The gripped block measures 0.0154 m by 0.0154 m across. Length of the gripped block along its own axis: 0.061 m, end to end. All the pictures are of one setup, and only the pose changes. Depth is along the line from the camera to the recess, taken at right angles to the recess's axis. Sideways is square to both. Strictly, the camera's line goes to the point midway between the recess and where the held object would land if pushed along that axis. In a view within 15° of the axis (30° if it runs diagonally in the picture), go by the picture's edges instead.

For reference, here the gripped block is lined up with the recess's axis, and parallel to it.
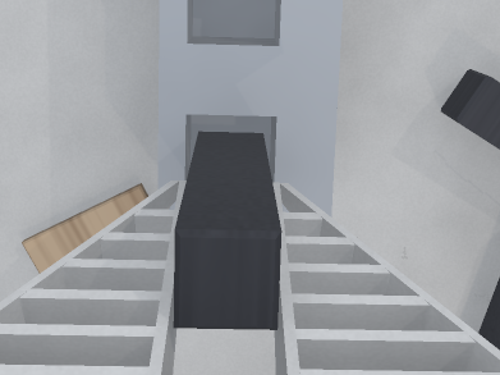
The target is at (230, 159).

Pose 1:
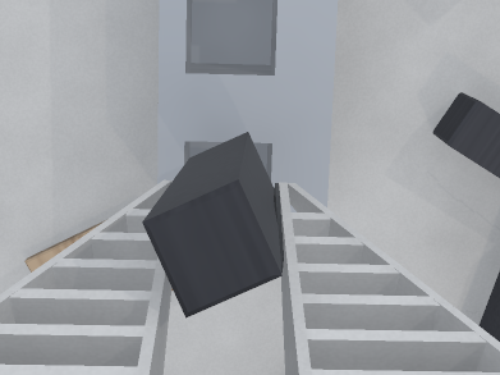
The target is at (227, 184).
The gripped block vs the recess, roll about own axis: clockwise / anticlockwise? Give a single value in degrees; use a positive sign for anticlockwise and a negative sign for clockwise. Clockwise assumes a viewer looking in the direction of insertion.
26

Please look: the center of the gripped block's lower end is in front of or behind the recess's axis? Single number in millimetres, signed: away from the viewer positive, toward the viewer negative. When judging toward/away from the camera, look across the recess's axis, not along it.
-5.1

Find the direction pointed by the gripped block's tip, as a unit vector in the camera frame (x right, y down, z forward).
[0.03, -0.03, 1.00]

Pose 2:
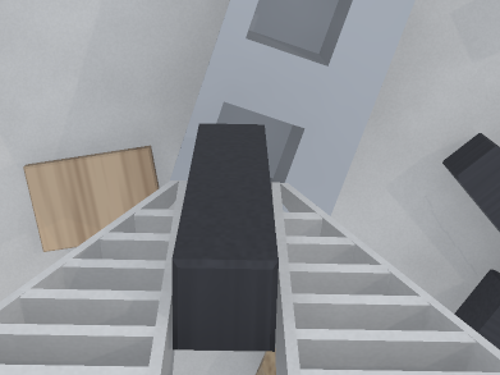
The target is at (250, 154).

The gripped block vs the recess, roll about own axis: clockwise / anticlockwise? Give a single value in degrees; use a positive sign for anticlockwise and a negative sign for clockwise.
18

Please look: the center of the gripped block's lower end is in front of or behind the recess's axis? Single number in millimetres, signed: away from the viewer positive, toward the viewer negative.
-3.9

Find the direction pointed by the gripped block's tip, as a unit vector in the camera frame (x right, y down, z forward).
[-0.01, -0.26, 0.97]

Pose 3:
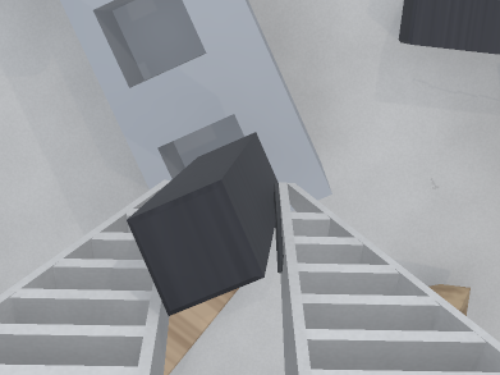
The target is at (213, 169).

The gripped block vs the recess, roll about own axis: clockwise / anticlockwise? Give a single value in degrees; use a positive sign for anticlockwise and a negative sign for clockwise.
0

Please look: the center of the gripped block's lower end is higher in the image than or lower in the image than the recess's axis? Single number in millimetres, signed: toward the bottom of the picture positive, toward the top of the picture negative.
-2.0

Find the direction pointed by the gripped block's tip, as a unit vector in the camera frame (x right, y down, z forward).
[0.10, -0.03, 0.99]

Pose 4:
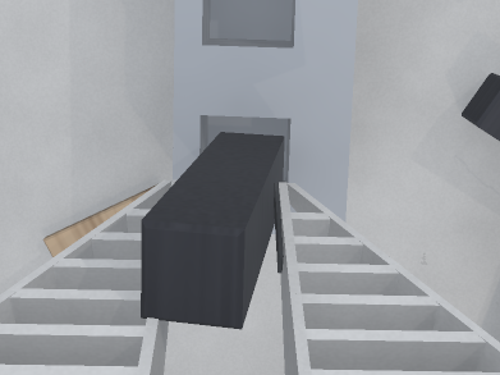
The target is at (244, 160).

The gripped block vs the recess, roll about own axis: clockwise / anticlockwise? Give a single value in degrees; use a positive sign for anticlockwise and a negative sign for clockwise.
0

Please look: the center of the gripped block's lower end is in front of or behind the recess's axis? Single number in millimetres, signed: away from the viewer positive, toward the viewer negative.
-0.3

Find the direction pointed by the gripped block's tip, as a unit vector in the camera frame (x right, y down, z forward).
[0.16, -0.13, 0.98]

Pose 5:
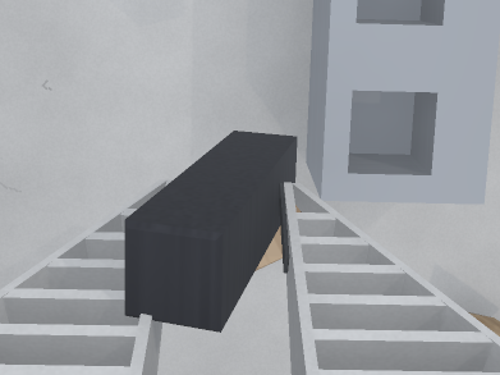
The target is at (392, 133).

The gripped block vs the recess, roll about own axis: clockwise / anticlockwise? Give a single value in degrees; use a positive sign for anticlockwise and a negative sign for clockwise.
0

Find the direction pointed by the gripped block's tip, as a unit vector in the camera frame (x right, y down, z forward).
[0.26, -0.15, 0.96]

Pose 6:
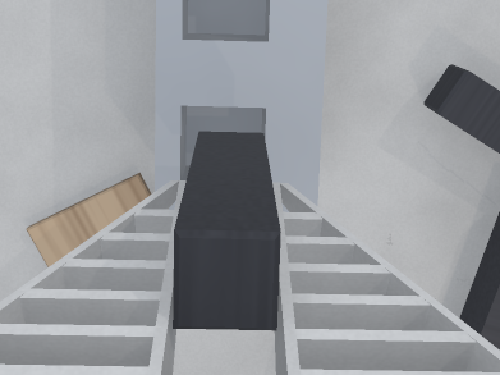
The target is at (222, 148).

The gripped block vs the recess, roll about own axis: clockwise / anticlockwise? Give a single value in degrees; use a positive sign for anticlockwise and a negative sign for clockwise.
0

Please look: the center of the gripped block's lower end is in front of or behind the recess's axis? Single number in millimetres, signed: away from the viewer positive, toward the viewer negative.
-0.1

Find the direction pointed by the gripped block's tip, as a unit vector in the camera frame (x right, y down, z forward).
[-0.02, -0.16, 0.99]

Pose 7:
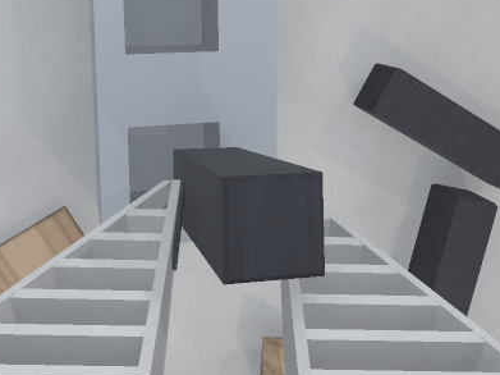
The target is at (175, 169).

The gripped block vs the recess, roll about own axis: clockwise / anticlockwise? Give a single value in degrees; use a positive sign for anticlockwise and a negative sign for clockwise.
-2

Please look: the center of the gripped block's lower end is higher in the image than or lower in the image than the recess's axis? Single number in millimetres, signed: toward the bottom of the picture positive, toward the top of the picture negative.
2.4

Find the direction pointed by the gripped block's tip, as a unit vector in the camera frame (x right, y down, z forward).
[-0.23, 0.04, 0.97]
